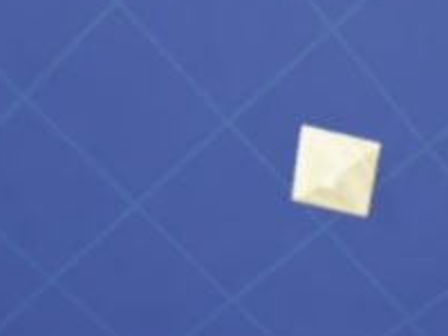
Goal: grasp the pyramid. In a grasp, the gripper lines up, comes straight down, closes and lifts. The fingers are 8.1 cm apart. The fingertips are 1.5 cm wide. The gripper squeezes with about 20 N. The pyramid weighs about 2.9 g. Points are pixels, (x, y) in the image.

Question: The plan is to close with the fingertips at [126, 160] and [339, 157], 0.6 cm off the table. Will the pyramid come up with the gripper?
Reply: No.
